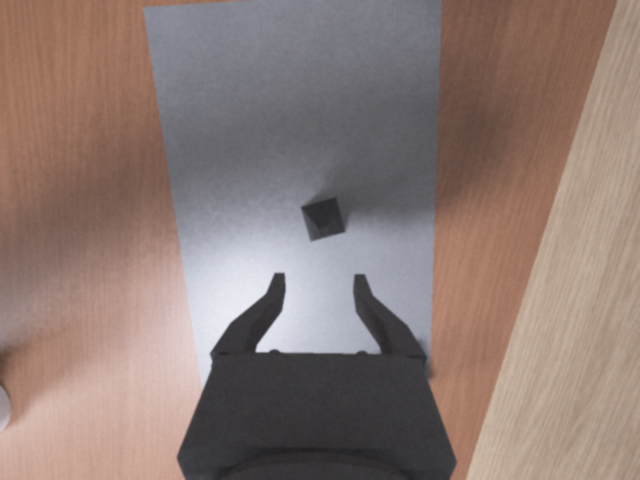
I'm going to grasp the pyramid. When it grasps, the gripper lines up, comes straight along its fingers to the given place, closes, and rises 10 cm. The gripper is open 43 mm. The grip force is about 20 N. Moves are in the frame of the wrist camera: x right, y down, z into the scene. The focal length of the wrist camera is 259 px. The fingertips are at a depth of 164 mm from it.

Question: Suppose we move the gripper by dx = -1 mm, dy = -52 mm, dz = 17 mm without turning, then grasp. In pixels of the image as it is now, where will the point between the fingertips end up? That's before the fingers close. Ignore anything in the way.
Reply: (318, 203)

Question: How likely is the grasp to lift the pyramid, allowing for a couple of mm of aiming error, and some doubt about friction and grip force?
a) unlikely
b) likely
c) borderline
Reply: a

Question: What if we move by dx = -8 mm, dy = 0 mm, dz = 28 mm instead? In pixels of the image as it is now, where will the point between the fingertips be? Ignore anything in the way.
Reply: (308, 276)

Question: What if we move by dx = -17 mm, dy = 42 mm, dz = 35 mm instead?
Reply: (297, 329)
